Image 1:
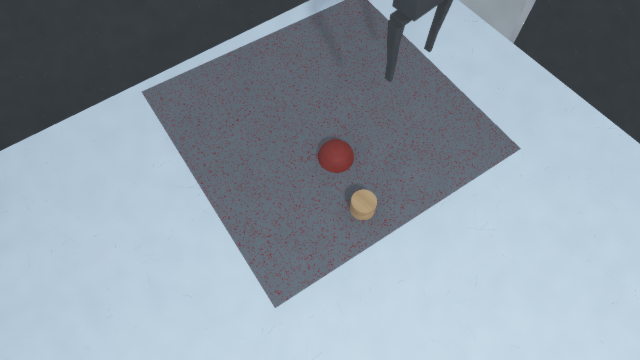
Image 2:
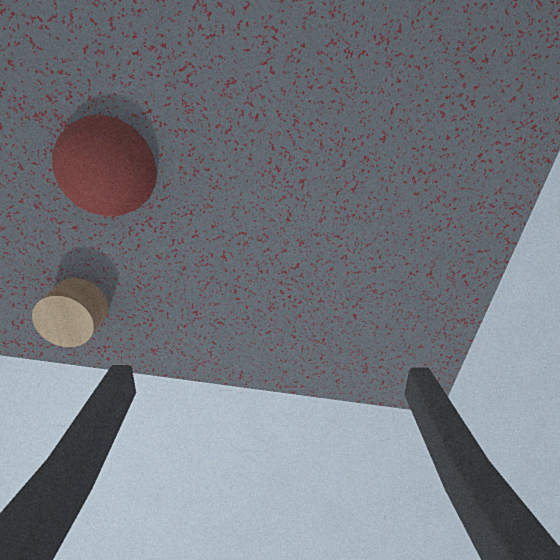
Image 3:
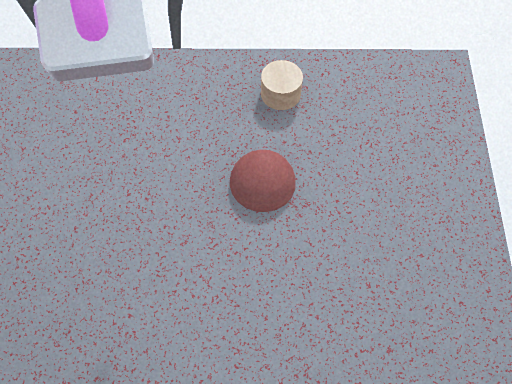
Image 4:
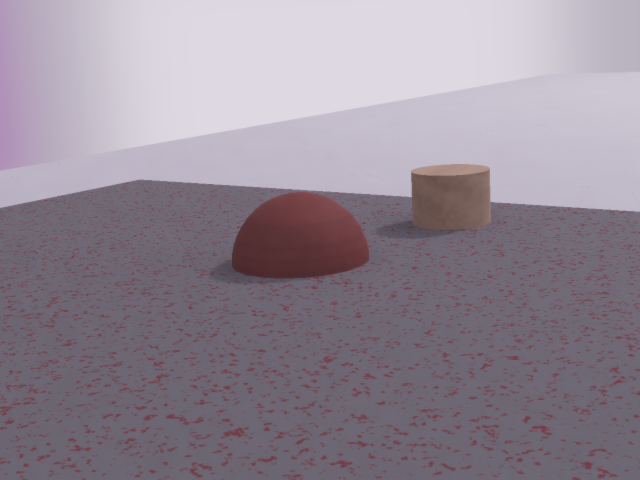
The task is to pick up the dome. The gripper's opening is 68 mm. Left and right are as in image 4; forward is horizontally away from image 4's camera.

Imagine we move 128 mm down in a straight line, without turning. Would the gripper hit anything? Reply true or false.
false
